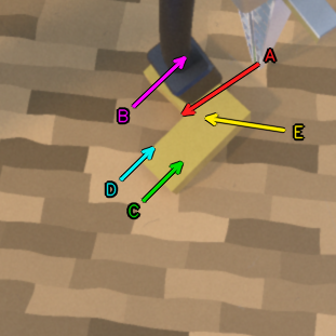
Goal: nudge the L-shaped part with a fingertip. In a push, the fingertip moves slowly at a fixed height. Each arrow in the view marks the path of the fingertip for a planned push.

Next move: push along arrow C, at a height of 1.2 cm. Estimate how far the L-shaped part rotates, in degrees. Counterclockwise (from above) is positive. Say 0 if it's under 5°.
7
